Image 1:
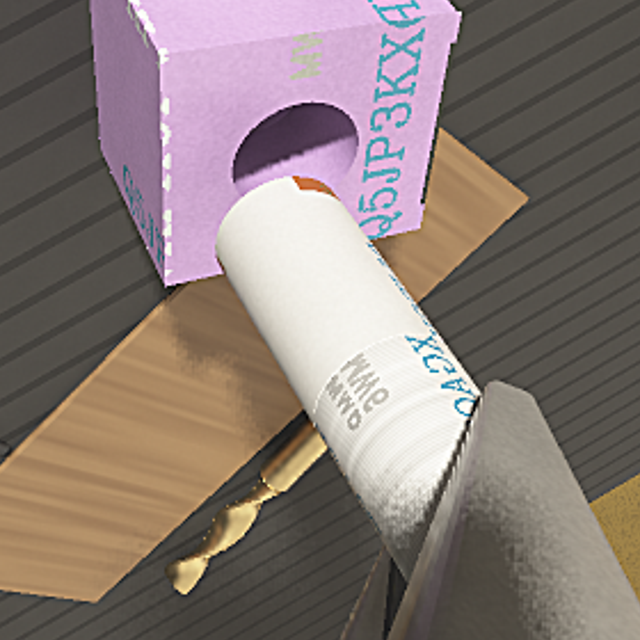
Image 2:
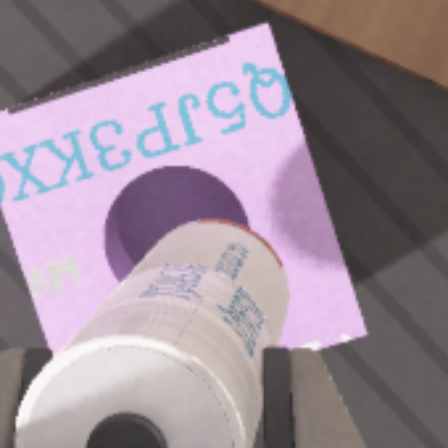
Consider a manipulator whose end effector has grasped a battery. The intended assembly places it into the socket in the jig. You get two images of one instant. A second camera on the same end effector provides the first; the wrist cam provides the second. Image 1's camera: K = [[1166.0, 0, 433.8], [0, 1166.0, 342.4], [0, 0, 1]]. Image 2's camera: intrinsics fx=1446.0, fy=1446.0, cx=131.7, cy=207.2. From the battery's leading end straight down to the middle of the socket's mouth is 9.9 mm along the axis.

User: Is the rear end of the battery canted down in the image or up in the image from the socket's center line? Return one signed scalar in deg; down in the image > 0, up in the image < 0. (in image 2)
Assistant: 0

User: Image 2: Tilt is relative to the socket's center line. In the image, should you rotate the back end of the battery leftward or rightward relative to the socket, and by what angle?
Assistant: Rightward, 4°

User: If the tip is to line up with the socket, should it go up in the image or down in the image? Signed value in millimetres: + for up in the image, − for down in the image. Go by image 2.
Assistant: 5.1

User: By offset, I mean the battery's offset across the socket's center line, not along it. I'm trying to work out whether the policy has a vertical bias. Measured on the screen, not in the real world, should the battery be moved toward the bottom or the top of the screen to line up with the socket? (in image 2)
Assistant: Top
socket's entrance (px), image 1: [296, 158]
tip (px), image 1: [278, 231]
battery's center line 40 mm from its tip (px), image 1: [416, 440]
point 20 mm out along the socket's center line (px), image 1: [355, 253]
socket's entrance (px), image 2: [176, 238]
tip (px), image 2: [214, 293]
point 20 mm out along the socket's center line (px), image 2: [167, 264]
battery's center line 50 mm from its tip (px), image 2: [155, 400]
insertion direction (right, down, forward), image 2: [0.08, -0.13, 0.99]
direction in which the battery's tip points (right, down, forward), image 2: [0.16, -0.13, 0.98]
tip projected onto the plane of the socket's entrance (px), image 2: [216, 278]
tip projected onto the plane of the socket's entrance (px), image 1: [252, 184]

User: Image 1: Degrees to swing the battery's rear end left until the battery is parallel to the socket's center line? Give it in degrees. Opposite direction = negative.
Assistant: 3

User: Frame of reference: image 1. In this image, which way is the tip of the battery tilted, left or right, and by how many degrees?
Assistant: Left, 3 degrees

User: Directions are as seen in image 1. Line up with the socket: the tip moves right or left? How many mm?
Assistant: right, 7.2 mm
